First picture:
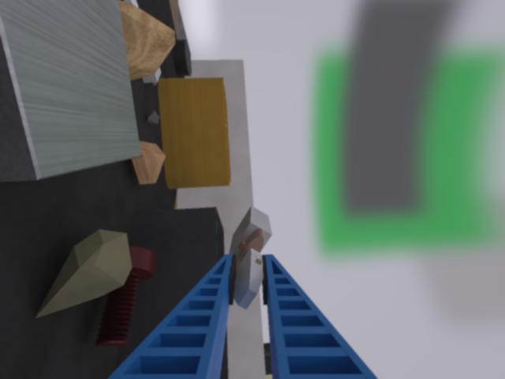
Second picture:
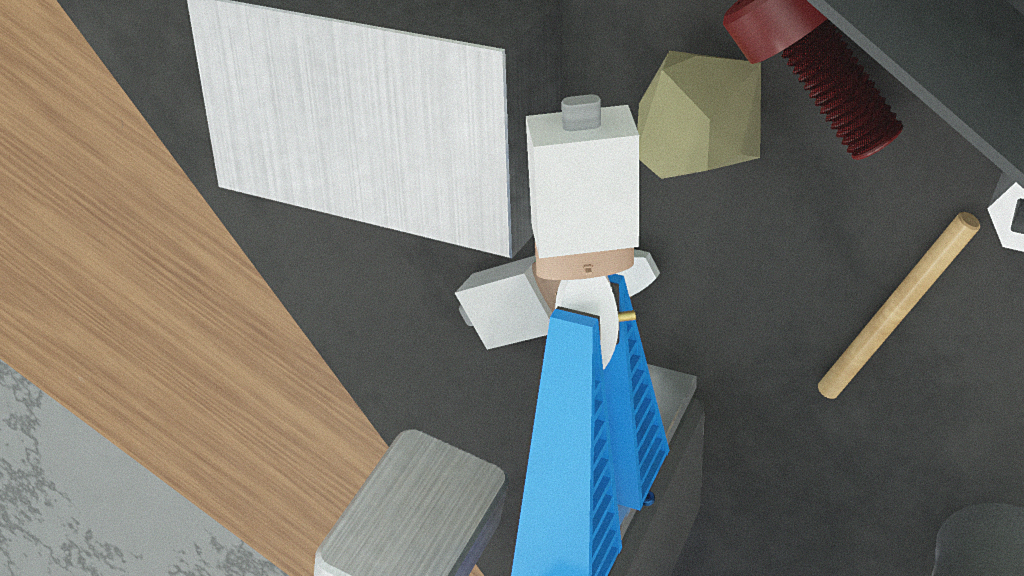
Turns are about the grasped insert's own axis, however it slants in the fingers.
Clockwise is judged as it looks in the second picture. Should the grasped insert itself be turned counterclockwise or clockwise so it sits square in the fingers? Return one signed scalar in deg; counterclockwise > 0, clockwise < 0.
-31
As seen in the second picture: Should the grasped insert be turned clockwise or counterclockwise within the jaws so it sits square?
clockwise
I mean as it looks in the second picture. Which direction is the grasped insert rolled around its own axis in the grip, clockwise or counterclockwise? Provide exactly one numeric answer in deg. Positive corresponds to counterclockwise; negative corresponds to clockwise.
31
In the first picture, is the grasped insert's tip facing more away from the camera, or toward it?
away
